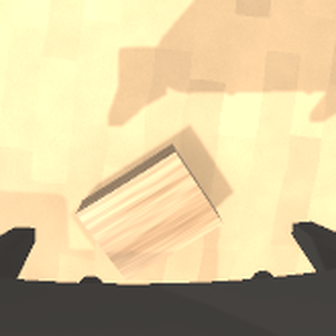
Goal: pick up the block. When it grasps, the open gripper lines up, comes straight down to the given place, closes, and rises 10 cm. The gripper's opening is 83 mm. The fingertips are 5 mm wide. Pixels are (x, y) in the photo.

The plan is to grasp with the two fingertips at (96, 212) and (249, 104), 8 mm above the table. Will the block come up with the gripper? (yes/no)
no
